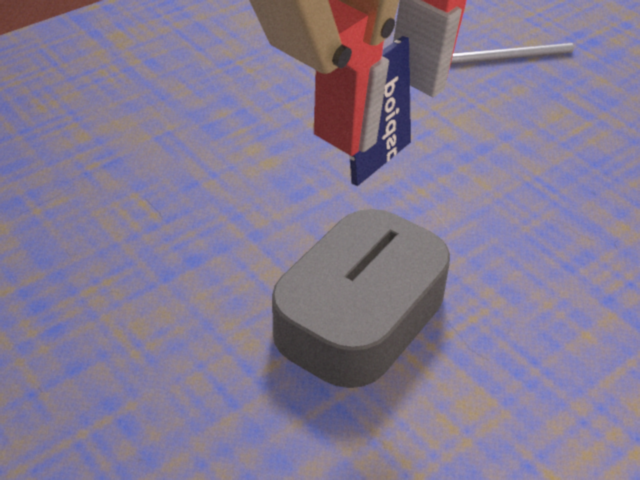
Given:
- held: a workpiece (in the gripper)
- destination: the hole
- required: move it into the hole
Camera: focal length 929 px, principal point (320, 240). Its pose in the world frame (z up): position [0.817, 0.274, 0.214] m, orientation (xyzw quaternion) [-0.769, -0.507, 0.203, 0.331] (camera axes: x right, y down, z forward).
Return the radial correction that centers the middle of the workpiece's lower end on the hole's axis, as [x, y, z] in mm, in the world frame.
[-3.4, 1.4, 0.0]
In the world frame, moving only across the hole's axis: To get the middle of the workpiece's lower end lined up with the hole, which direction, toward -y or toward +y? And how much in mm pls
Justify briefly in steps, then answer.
Move to the right ≈ -0.5 mm, along [0.50, 0.87, 0.00]
Move away from the viewer ≈ 3.7 mm, along [-0.87, 0.50, 0.00]
y: -0.5 × 0.87 + 3.7 × 0.5 = 1.4 mm
Answer: +y, 1.4 mm
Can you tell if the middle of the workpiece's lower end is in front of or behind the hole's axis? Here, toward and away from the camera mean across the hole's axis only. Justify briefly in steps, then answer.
Lower end at (382, 163), hole at (372, 254)
Gap along the axis ≈ 38.3 mm
Pushed straight in, it lands at (372, 263)
Its miss has a component of 8.8 px toward the viewer
Scale that way ≈ 2.39 px/mm
Offset = 8.8 / 2.39 = 3.7 mm
Answer: in front
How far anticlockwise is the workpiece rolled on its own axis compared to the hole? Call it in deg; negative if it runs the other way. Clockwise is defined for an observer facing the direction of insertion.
-4
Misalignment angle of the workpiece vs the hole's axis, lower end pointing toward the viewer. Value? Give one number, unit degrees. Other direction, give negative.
+4
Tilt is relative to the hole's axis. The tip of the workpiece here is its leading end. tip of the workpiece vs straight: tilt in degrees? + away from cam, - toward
-4°
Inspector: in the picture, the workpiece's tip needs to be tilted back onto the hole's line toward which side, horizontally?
Left
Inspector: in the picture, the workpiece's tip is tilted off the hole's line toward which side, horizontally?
Right
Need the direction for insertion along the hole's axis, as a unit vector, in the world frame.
[0.00, 0.00, -1.00]
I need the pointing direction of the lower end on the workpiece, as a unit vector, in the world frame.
[0.11, 0.06, -0.99]
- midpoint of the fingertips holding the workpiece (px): (382, 107)
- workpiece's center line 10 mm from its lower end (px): (380, 131)
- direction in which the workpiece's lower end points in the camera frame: [0.08, 0.76, 0.64]
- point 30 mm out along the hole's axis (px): (378, 177)
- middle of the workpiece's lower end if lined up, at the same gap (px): (380, 154)
